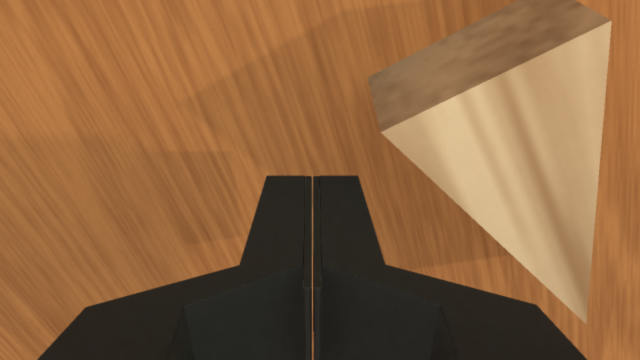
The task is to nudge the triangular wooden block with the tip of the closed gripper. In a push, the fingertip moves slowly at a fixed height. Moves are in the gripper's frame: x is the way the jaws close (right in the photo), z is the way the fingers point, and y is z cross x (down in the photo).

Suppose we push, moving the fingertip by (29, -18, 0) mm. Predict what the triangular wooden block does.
It slides, and turns clockwise by about 45° (seen from above).

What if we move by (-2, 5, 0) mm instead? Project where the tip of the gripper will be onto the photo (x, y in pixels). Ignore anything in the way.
(301, 247)
